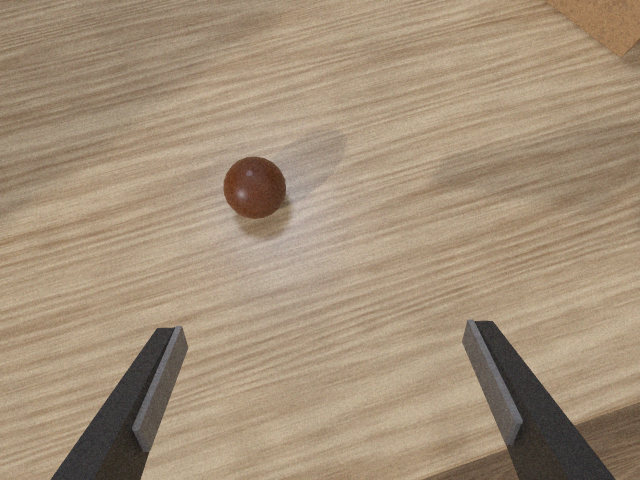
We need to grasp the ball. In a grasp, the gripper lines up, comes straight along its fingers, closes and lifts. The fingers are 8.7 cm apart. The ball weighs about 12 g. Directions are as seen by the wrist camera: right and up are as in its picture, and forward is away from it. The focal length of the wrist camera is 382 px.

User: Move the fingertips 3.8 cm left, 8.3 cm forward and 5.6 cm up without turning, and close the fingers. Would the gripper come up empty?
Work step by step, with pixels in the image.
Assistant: Open fingertips: [169, 190] and [333, 186]
Their height above the table: 2.0 cm
Way in: clear.
The fingers overlap it by 1.3 cm from their tips.
Width at the pads: 3.1 cm
Once gripped, the pads press on it about 15° from head-on.
Weight: about 12 g
Center of mass: [255, 188]
The pads can hold that.
Answer: No

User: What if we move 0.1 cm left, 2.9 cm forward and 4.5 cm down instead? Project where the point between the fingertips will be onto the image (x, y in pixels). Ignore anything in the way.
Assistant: [321, 431]

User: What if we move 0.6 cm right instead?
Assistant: [344, 333]

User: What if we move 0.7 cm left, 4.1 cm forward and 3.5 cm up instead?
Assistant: [307, 224]

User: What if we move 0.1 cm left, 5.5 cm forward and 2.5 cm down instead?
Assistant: [320, 358]

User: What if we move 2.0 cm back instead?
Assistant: [325, 352]

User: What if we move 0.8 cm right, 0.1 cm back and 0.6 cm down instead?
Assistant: [350, 355]

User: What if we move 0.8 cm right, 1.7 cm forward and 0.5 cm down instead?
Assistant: [345, 334]

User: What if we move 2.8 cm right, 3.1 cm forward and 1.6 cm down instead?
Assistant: [394, 353]
